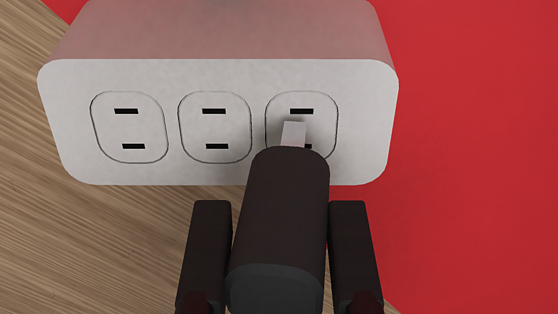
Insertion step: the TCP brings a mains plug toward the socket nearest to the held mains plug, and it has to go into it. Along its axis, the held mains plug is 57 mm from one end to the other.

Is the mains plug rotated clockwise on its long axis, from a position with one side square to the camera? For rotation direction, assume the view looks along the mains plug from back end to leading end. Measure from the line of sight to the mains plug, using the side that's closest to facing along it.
No
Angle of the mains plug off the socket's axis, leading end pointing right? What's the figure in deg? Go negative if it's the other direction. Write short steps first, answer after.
Leading end at (295, 141)
50 mm back along its center line: (276, 279)
If it were straight, that would be at (300, 279)
The difference has a component of 24.1 px left
At about 4.59 px/mm, that's 24.1 / 4.59 = 5.3 mm
Its back end leans asin(5.3 / 50) = 6° that way, so its leading end points right
=> +6
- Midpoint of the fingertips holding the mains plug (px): (279, 217)
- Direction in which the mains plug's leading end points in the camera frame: [0.11, -0.62, 0.77]
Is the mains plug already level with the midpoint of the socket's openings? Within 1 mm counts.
No
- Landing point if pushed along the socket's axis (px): (294, 130)
